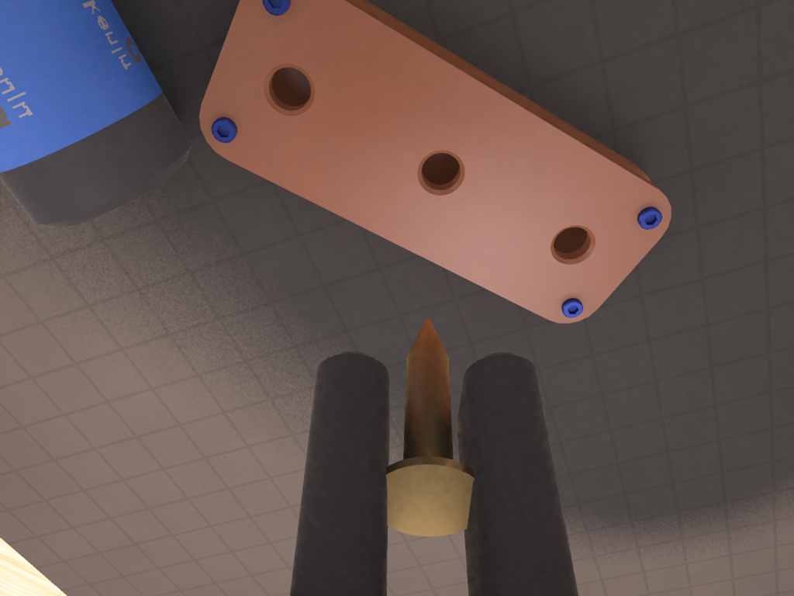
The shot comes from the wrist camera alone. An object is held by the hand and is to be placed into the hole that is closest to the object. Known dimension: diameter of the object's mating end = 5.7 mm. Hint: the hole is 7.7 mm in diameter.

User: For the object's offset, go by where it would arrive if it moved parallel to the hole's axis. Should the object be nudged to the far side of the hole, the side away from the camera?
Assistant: No
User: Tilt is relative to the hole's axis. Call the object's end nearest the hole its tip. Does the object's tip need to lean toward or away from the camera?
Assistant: It needs to lean away from the camera.
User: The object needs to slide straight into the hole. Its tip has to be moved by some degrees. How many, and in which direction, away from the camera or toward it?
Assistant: 3 degrees, away from the camera.
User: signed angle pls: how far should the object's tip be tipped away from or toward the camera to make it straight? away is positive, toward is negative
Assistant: +3°
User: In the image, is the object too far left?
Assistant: Yes
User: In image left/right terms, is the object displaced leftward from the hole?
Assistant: Yes
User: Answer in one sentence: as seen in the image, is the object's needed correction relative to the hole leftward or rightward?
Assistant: Its needed correction is rightward.
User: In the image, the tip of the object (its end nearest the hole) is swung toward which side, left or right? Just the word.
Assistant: right
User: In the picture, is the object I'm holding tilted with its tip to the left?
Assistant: No
